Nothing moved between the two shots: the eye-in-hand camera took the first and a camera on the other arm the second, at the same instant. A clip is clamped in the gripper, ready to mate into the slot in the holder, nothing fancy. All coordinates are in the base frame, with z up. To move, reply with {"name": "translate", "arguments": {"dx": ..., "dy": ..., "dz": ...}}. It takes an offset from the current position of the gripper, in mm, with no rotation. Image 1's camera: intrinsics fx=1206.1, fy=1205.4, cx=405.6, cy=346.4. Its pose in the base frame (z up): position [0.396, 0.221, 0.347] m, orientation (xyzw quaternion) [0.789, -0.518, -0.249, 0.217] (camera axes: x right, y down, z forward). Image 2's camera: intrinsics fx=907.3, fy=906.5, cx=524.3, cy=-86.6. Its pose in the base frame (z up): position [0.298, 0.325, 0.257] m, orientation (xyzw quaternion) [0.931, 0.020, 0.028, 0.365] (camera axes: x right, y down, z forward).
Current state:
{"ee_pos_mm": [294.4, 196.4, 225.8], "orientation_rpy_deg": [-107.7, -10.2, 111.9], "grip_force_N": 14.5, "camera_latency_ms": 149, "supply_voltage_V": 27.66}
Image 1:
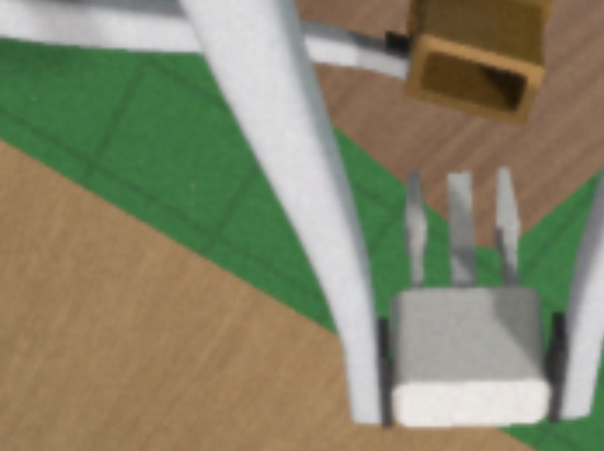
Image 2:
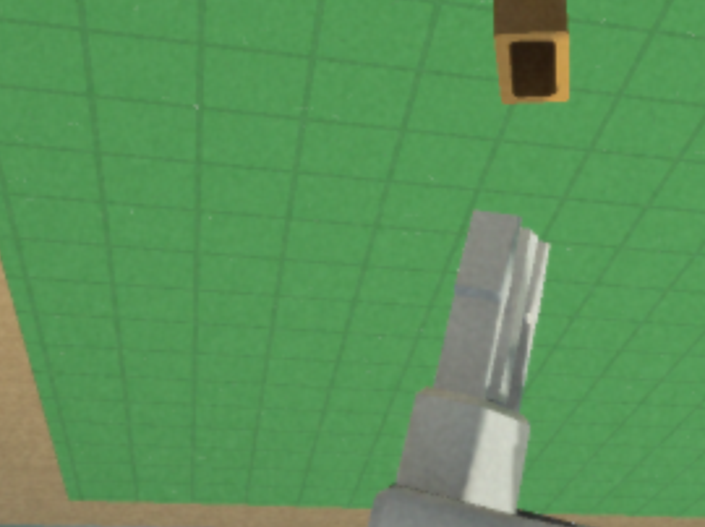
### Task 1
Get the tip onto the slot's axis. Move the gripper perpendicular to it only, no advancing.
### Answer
{"name": "translate", "arguments": {"dx": 3.8, "dy": 0.1, "dz": 0.0}}
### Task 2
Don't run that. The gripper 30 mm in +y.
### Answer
{"name": "translate", "arguments": {"dx": 0.0, "dy": 30.0, "dz": 0.0}}
